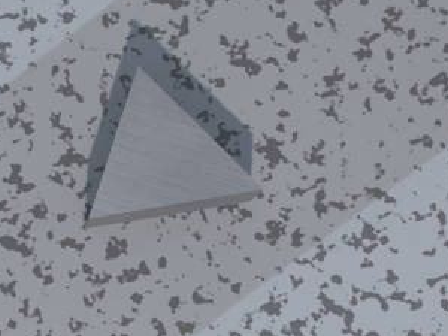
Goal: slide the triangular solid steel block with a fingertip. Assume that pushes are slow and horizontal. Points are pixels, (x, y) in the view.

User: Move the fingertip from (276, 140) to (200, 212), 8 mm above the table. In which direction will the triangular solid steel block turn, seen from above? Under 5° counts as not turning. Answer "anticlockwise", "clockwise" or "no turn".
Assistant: clockwise
